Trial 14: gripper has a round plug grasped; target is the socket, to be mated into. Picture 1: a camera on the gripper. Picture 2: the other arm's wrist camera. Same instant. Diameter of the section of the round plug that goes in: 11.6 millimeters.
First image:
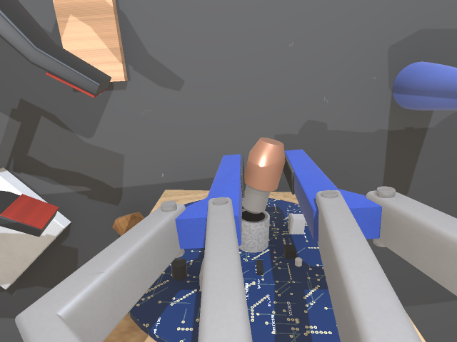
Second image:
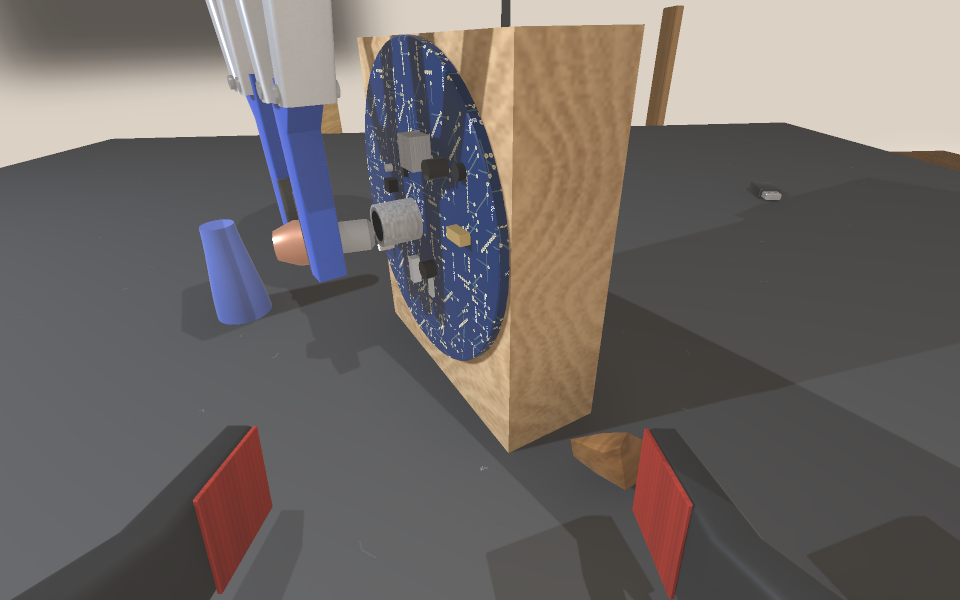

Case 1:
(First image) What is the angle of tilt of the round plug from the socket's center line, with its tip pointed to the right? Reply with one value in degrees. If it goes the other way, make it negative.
-13

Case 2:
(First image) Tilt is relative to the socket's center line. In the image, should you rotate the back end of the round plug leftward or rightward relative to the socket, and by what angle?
Leftward, 13°

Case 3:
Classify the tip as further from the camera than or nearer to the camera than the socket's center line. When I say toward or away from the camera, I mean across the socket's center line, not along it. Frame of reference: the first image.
Further

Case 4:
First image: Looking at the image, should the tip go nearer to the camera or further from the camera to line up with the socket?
Nearer
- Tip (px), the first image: (252, 209)
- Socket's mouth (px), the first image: (252, 215)
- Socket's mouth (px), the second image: (377, 226)
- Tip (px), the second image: (373, 233)
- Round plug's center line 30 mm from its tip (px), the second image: (289, 244)
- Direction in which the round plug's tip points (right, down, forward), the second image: [0.96, -0.16, 0.24]
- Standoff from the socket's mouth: 2 mm
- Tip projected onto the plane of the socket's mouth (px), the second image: (378, 232)
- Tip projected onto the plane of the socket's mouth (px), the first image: (252, 213)
